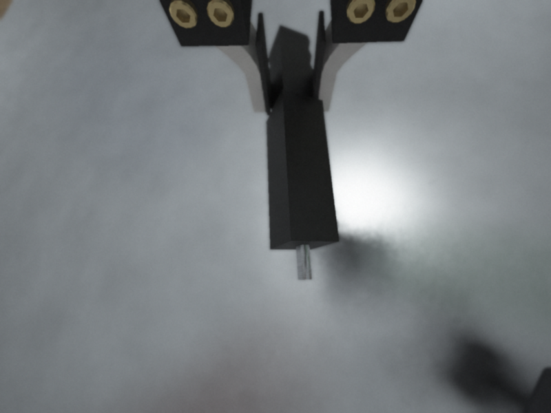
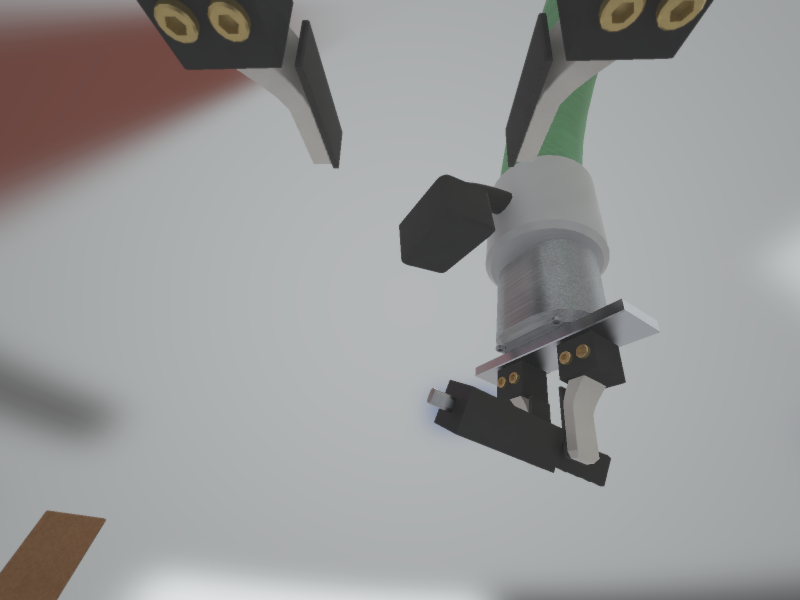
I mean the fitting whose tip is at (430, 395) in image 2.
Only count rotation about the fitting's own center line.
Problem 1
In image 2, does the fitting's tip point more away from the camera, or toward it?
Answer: toward
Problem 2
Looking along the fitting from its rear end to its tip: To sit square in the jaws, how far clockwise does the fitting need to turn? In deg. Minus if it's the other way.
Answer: 24
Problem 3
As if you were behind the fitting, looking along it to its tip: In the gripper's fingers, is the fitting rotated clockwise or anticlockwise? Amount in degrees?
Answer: anticlockwise, 24°
